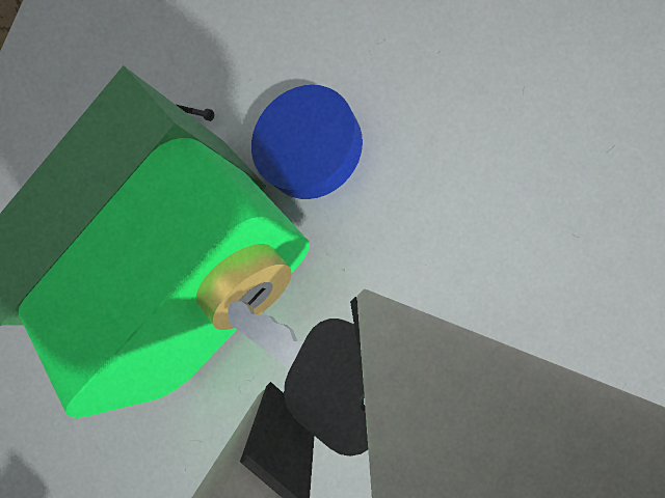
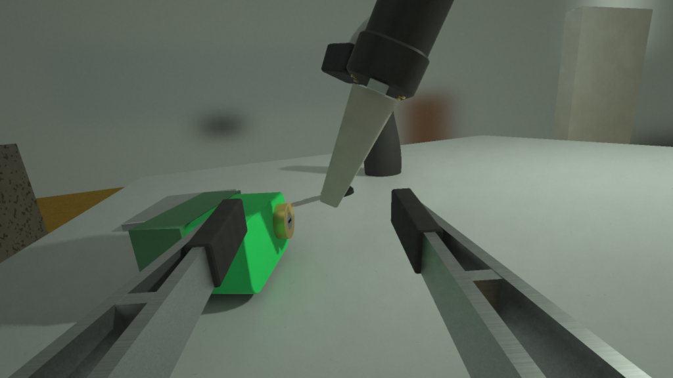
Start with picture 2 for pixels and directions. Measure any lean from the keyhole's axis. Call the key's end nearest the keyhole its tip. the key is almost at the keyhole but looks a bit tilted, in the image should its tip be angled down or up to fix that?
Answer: its tip should be angled up.

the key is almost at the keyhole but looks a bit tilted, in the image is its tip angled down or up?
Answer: its tip is angled down.

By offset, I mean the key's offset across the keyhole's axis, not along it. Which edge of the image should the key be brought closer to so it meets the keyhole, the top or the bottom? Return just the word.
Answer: bottom

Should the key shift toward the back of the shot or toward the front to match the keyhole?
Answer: Toward the back

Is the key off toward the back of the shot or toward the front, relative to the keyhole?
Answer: Toward the front

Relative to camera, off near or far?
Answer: Near

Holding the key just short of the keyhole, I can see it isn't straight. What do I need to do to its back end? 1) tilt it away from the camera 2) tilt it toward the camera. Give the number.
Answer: 2
